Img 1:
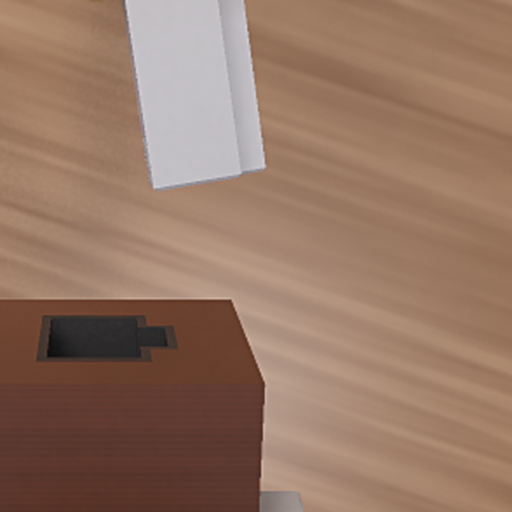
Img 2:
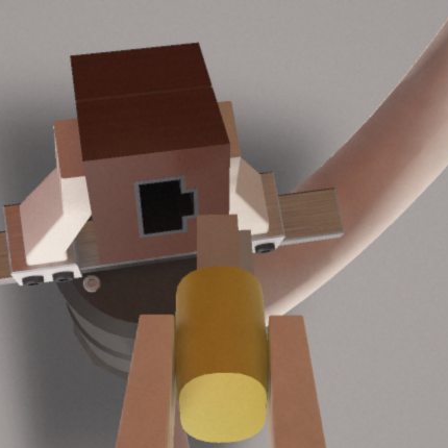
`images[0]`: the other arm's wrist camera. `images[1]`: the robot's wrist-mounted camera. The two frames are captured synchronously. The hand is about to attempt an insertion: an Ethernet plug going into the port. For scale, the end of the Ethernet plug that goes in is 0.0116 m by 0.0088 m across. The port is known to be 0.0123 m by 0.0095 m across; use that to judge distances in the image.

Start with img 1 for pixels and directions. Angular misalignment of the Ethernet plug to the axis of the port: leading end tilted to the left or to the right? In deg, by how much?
10° right
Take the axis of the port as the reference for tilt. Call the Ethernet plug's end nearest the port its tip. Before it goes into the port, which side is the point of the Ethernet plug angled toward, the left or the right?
It's angled toward the right.
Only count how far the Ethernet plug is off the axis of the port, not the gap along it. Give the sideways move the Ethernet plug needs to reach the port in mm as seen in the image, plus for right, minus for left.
-7.7 mm
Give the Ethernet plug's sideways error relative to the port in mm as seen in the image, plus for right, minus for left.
+7.7 mm
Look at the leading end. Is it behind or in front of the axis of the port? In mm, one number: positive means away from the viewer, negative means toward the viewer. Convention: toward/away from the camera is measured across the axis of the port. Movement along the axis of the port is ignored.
+2.6
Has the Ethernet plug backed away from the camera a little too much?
Yes
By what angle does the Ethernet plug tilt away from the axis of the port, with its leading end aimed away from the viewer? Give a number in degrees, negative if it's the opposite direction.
-6
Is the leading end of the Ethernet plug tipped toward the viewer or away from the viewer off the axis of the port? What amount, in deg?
6° toward
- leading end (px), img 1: [193, 181]
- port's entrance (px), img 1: [94, 337]
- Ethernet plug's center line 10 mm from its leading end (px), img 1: [174, 50]
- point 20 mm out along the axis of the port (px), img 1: [94, 79]
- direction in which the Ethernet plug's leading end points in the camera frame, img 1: [0.16, 0.96, 0.25]
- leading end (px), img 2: [217, 241]
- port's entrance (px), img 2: [161, 207]
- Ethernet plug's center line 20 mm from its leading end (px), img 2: [220, 327]
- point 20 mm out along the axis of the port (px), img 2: [179, 292]
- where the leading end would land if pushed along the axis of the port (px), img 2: [204, 192]
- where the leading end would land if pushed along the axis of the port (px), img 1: [189, 330]
